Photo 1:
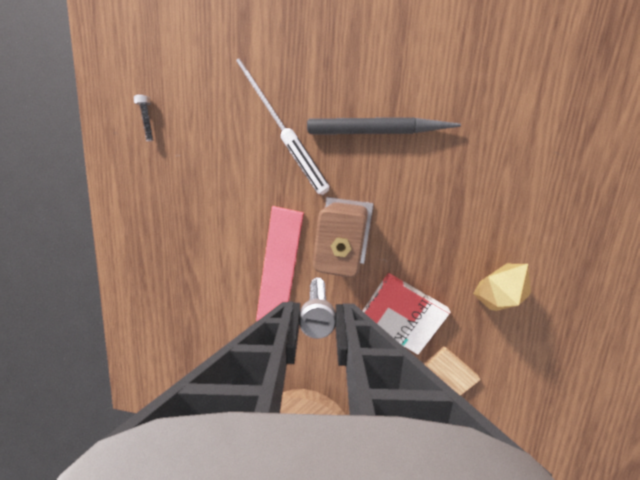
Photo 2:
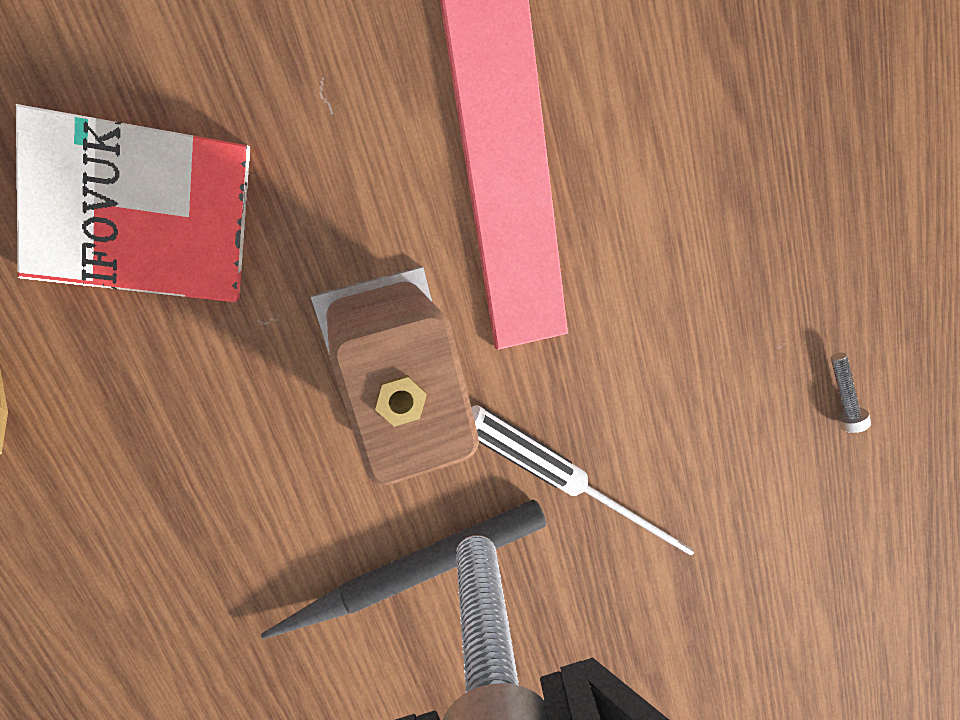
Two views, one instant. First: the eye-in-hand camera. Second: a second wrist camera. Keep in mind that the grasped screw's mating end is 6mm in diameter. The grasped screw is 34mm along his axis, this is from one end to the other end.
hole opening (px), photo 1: (340, 247)
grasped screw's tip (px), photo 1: (317, 284)
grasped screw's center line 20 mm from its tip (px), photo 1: (317, 304)
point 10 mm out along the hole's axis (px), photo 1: (339, 251)
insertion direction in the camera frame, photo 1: [0.17, -0.21, 0.96]
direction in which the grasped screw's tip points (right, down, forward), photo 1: [-0.01, -0.21, 0.98]
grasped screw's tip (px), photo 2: (475, 551)
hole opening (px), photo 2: (401, 402)
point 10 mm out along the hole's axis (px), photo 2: (406, 416)
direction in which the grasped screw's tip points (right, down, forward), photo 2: [-0.08, -0.34, 0.94]
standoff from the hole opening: 68.8 mm
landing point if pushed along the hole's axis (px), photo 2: (410, 399)
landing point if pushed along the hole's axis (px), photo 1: (337, 247)

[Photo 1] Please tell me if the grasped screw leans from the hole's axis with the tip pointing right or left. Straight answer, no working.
left

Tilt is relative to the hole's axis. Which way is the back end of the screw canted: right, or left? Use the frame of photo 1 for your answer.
It's canted right.

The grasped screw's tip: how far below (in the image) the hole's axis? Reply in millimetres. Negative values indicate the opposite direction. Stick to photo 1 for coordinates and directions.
-0.2

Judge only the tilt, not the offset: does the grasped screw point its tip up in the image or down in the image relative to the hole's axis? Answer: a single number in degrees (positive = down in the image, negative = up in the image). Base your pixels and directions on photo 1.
1

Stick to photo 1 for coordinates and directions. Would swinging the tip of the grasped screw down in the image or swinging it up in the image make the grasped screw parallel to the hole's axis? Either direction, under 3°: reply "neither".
neither
